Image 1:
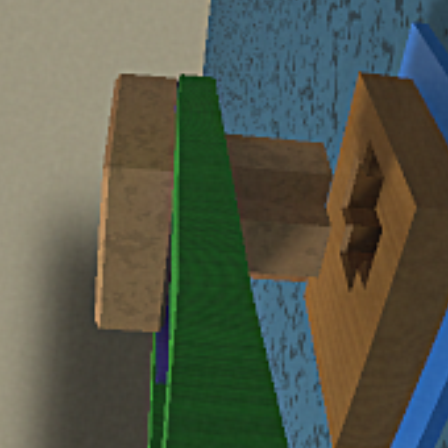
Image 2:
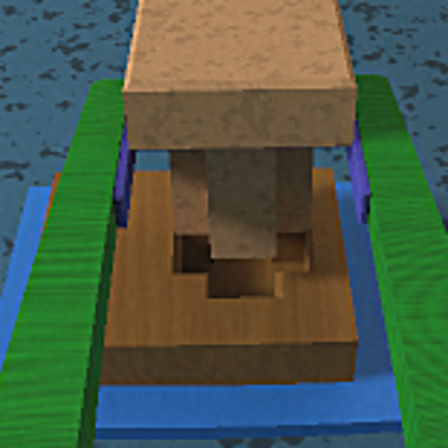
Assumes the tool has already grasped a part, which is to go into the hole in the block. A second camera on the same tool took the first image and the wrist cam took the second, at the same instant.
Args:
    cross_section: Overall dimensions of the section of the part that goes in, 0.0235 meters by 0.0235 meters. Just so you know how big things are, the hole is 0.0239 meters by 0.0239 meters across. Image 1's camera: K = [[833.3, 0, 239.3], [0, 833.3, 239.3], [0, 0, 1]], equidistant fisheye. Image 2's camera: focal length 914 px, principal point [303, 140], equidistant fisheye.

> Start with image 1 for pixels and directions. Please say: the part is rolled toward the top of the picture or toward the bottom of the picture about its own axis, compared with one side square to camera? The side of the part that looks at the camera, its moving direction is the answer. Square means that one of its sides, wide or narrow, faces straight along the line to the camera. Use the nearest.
Down
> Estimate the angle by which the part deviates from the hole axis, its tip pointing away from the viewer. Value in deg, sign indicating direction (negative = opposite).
0
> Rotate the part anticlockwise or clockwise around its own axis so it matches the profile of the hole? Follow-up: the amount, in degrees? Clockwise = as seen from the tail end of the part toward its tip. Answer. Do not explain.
0°
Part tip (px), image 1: [315, 213]
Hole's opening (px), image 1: [360, 217]
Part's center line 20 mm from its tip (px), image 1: [206, 204]
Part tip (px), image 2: [242, 212]
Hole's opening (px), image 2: [243, 247]
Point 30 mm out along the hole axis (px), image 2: [241, 114]
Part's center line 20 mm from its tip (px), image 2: [240, 121]
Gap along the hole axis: 8 mm
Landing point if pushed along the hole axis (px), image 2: [242, 247]
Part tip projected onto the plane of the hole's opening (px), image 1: [359, 217]
